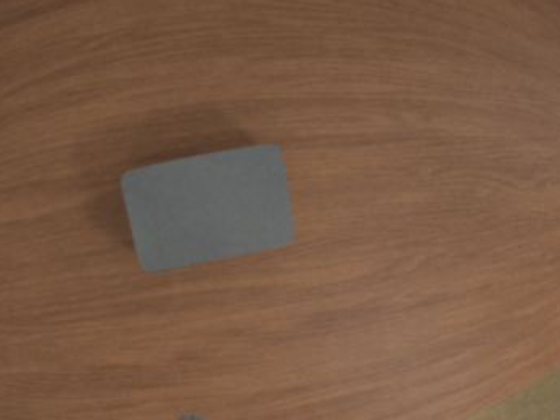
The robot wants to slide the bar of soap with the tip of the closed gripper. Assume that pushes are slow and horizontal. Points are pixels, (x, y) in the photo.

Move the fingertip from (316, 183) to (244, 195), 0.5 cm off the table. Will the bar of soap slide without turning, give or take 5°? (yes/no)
yes
